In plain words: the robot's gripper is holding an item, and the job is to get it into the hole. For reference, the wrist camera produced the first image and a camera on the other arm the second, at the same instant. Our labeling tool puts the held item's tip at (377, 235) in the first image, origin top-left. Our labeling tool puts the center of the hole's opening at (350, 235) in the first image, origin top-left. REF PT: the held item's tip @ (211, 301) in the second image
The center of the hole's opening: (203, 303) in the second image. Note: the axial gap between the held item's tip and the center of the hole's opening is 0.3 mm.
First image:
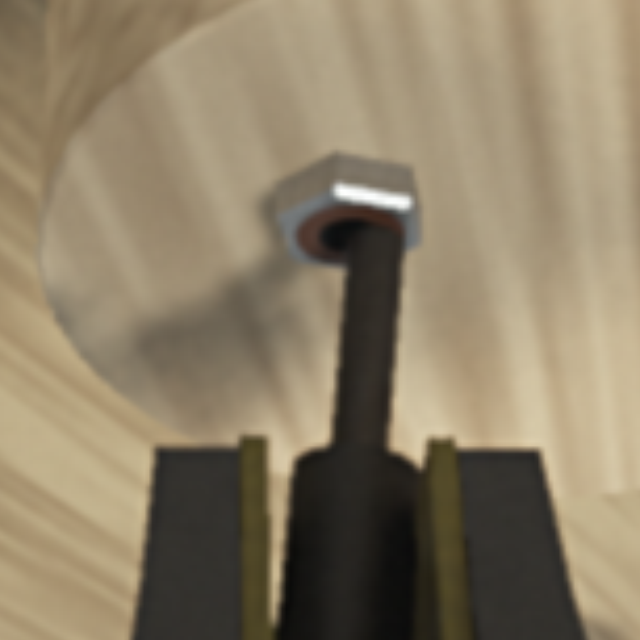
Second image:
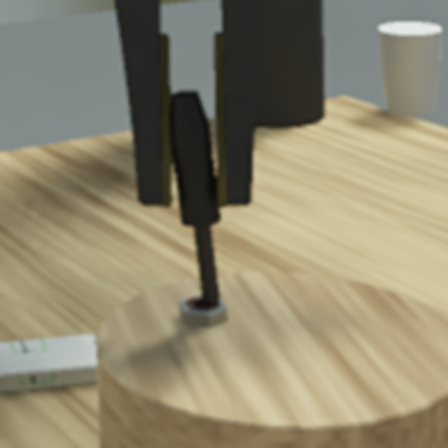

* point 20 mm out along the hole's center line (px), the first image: (356, 498)
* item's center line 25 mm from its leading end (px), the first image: (348, 572)
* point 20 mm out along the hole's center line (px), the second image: (200, 212)
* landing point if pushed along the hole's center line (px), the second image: (211, 303)
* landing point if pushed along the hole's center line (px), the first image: (377, 231)
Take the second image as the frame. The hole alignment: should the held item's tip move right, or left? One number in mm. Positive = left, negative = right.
1.8
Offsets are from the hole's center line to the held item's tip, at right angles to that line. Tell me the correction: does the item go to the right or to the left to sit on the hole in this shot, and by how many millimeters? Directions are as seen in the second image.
To the left, 1.8 millimeters
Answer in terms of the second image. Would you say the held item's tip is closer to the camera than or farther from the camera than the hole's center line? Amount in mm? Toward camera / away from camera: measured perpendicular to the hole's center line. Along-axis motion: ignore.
farther, 0.5 mm
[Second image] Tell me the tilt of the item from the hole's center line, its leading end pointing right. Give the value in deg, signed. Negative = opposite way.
5.5
